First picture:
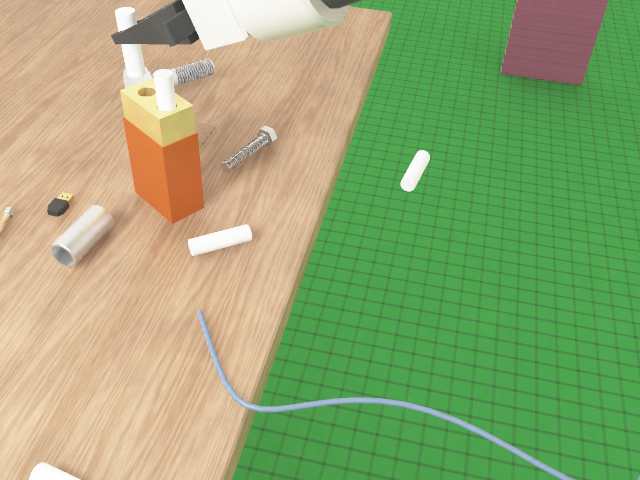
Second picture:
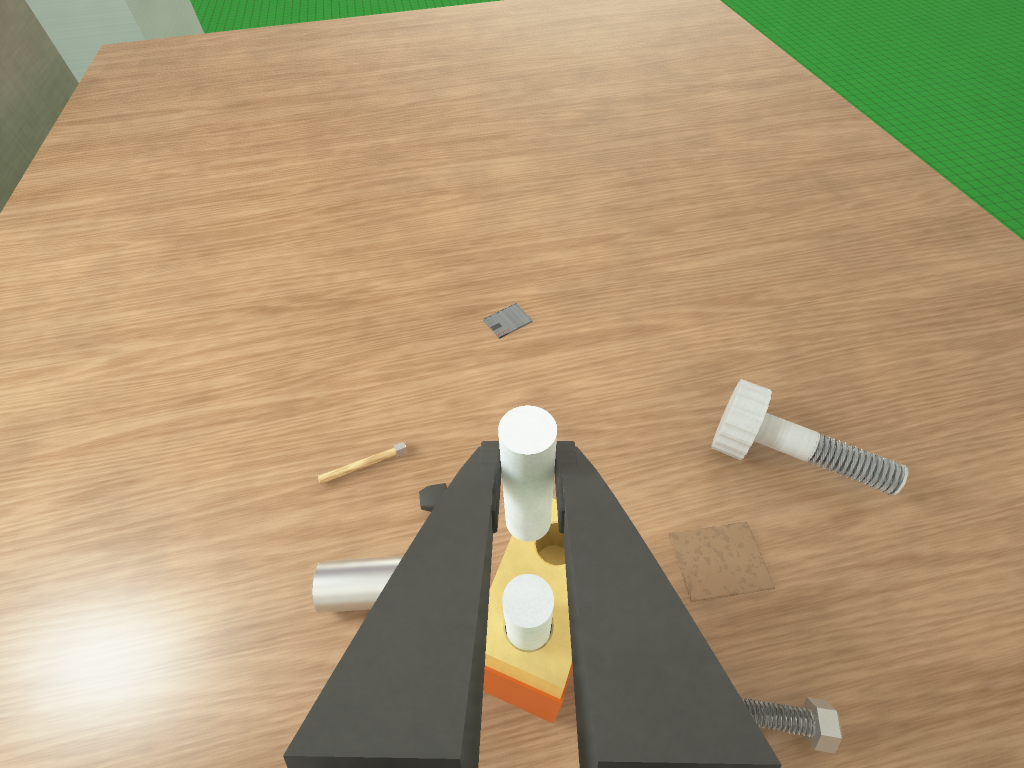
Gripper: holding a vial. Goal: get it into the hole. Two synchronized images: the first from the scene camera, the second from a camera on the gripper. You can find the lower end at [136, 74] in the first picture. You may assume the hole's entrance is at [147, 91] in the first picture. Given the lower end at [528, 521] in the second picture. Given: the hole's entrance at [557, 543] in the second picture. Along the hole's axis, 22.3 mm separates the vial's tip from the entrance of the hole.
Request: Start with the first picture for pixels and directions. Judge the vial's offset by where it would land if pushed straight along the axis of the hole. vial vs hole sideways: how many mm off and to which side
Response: 6.7 mm, left
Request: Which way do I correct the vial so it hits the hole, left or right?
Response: right
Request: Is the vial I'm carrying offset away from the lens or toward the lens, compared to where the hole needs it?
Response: It's offset toward the lens.
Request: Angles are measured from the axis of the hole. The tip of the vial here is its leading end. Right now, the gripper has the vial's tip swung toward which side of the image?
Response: Right
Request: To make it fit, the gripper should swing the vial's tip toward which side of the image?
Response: Left
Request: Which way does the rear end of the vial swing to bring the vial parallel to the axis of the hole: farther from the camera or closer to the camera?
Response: Closer
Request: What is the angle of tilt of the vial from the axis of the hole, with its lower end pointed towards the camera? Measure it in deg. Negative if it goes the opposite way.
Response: 2
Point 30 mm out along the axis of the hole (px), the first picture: [142, 60]
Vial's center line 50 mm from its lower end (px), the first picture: [126, 17]
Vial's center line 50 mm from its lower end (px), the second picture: [527, 441]
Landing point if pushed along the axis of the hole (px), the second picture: [528, 544]
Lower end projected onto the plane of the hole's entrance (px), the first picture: [140, 97]
